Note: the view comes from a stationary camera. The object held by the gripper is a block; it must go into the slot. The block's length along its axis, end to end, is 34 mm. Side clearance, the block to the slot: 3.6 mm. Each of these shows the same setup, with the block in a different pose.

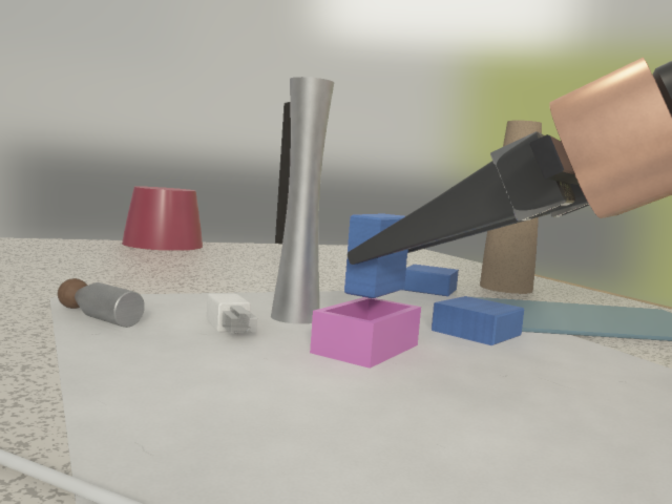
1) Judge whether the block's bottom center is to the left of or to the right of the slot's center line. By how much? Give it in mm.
Right, 2 mm
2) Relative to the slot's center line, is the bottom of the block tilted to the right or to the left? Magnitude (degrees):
0 degrees
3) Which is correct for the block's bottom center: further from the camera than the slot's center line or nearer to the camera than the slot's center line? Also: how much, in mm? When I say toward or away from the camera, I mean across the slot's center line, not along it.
Further, 13 mm
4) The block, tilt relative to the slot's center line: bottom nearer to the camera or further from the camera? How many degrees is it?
0 degrees
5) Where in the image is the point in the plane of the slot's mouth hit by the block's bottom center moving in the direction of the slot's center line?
(374, 303)
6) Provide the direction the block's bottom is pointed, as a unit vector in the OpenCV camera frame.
[-0.08, 0.99, 0.12]

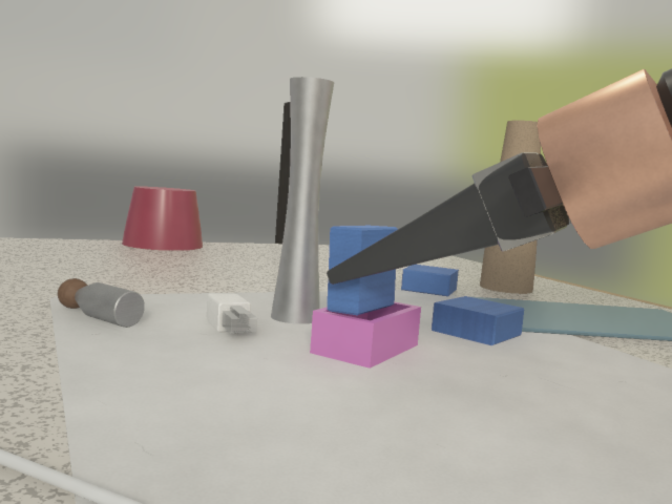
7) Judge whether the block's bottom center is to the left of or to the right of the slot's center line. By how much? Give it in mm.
Left, 3 mm
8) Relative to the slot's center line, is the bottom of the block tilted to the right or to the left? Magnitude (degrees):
Right, 2 degrees
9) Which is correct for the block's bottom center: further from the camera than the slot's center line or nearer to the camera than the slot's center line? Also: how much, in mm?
Nearer, 6 mm
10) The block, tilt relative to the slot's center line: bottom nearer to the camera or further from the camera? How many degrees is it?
Nearer, 2 degrees
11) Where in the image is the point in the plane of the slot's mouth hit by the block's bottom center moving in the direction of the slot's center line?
(361, 310)
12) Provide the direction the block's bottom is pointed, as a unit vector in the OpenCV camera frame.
[-0.04, 1.00, 0.08]

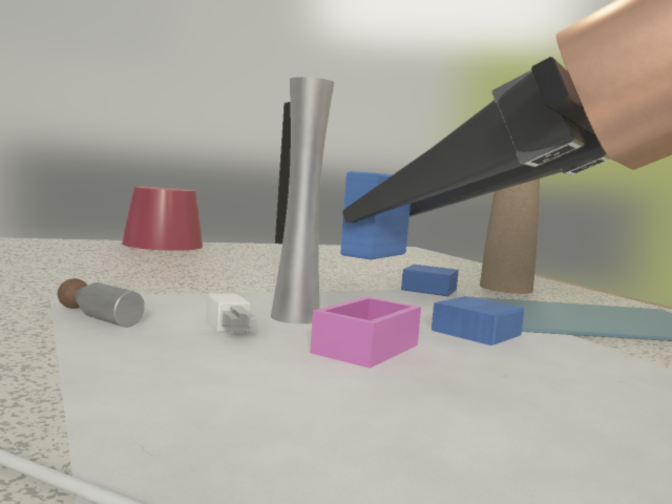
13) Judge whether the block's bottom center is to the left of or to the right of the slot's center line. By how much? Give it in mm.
0 mm
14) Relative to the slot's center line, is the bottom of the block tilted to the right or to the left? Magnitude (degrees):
0 degrees
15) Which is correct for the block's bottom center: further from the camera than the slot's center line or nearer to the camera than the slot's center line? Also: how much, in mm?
0 mm
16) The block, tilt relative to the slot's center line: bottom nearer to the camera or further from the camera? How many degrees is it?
0 degrees
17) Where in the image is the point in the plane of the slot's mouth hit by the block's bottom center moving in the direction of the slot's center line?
(369, 308)
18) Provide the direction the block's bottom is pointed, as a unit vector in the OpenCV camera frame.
[-0.08, 0.99, 0.12]

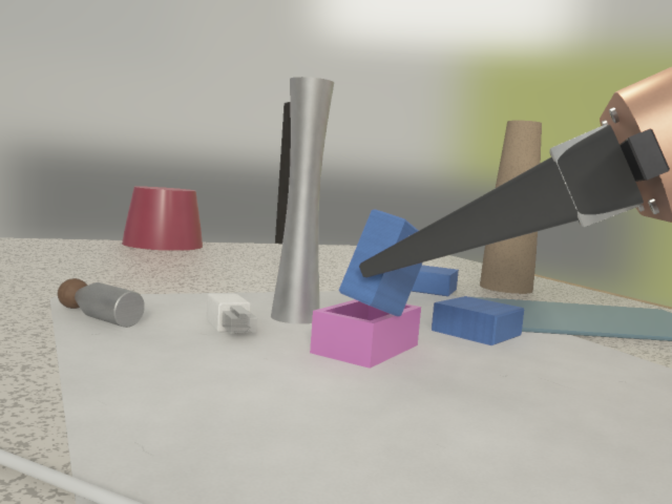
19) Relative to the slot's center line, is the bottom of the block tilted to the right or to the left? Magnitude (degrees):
Left, 17 degrees
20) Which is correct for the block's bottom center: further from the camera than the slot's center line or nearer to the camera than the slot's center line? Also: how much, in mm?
Nearer, 22 mm
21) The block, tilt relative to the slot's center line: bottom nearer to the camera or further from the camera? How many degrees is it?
Nearer, 11 degrees
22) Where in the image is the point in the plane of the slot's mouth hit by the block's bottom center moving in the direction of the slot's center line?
(369, 320)
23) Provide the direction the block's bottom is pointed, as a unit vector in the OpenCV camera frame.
[-0.38, 0.92, -0.06]
